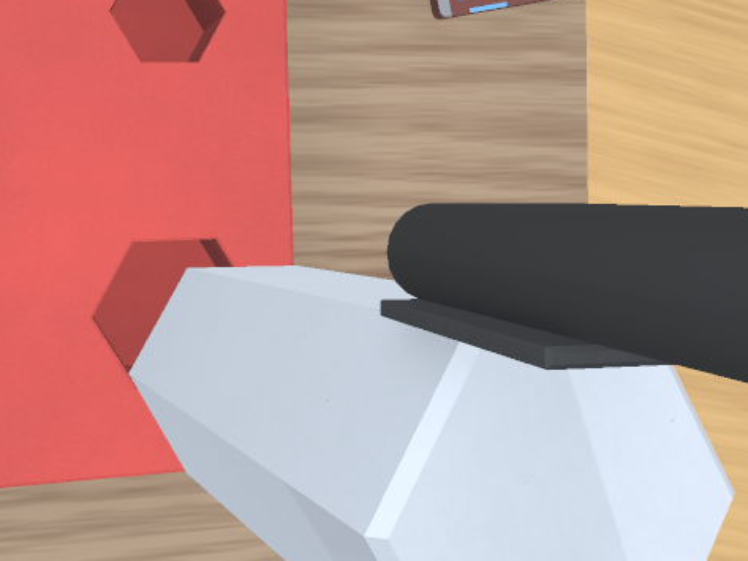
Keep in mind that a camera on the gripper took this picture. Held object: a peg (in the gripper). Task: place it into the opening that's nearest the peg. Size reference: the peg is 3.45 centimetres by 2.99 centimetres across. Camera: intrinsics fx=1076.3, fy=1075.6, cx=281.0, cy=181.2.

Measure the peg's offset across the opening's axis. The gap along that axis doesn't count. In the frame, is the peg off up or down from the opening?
up
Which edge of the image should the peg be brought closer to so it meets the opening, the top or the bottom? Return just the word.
bottom
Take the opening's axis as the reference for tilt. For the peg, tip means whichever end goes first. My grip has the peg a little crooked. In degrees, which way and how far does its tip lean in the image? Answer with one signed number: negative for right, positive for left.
7°
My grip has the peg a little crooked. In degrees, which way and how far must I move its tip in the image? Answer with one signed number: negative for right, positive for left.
-7°
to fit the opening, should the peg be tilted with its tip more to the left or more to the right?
right
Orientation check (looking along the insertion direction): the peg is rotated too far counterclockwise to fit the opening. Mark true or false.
False
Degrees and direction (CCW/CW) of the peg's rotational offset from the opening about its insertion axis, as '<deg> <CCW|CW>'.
2 CW
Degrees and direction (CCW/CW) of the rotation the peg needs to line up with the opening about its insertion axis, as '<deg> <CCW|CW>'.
2 CCW
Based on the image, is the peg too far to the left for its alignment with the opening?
Yes
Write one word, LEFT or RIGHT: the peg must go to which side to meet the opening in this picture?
RIGHT
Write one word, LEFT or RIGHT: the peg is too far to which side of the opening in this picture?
LEFT
